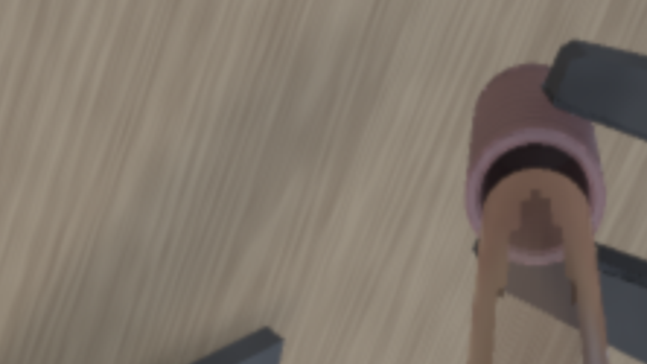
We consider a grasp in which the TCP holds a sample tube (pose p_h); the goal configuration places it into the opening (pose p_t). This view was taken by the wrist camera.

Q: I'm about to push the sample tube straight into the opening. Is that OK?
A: Yes. It's lined up and straight, so push it straight in.
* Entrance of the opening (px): x=535, y=198
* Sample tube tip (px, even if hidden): x=536, y=220
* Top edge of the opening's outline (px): x=535, y=144
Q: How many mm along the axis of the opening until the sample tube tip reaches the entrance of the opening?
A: Unclear when looking along the axis: roughly 0 to 14 mm. A look from the side would settle it.
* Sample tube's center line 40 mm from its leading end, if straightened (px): x=541, y=341
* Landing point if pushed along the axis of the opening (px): x=535, y=200
